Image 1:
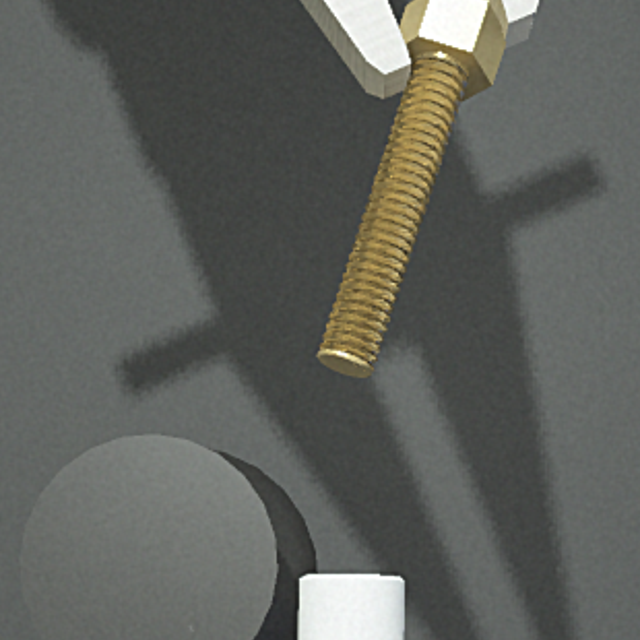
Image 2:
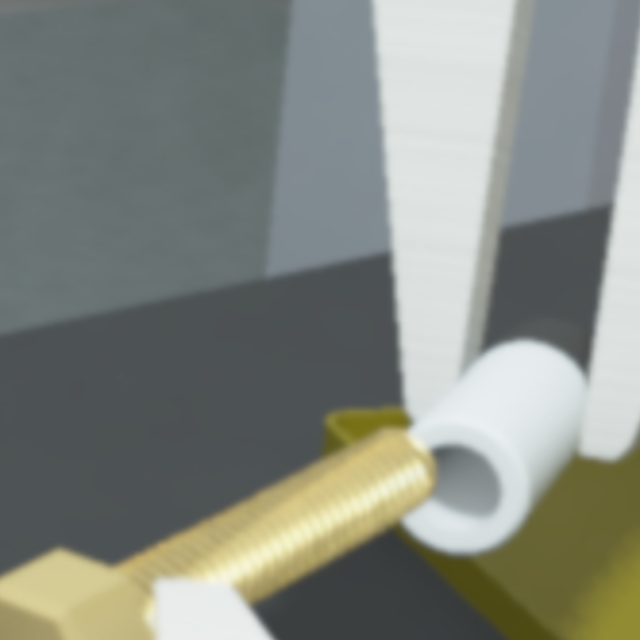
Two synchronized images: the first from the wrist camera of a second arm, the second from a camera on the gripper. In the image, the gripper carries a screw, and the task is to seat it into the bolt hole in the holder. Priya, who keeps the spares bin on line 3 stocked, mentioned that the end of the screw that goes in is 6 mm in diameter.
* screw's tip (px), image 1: [344, 366]
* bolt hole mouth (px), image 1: [352, 577]
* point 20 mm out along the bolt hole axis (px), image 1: [355, 388]
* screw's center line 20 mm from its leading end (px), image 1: [405, 180]
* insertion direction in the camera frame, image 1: [-0.02, 1.00, 0.00]
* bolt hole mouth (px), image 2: [455, 487]
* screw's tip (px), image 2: [401, 469]
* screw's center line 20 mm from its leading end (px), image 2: [221, 566]
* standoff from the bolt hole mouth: 20.5 mm
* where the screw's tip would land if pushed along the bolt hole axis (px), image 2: [477, 389]
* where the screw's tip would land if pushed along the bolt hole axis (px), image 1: [340, 572]

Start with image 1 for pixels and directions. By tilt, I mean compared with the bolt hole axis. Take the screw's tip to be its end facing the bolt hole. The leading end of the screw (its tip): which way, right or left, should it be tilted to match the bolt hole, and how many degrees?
Right, 17°

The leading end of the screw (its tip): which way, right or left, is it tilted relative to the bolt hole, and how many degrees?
Left, 17°

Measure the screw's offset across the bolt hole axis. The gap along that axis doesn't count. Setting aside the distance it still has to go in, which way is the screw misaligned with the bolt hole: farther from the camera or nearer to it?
Nearer

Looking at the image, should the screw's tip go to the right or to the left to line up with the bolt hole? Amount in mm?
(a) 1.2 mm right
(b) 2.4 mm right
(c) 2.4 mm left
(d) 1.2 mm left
a

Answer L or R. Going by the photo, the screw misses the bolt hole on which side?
L
